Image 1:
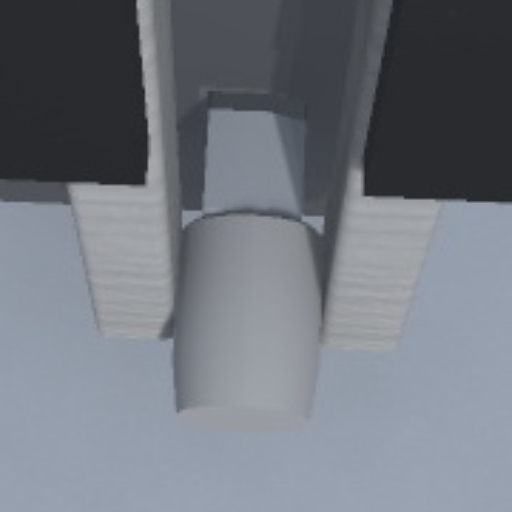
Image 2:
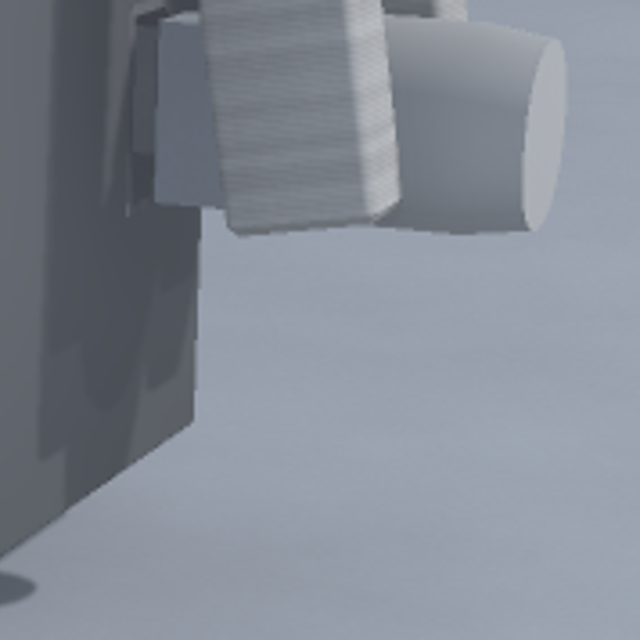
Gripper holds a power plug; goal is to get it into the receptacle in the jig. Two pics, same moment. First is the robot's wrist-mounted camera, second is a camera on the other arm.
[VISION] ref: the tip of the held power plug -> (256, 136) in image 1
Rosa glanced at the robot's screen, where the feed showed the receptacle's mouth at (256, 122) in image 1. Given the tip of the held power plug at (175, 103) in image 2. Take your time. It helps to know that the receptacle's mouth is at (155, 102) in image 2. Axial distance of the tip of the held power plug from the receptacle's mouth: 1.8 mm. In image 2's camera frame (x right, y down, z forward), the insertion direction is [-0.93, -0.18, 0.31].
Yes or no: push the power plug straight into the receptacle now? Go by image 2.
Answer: Yes. It's lined up and straight, so guide it straight in.
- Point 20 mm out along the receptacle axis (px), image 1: (248, 289)
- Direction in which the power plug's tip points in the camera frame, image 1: [0.06, -0.95, 0.31]
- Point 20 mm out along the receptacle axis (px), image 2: (377, 122)
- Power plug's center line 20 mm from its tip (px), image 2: (398, 123)
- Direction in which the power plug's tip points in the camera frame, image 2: [-0.93, -0.17, 0.31]
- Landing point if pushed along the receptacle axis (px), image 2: (155, 102)
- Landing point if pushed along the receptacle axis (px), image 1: (257, 121)
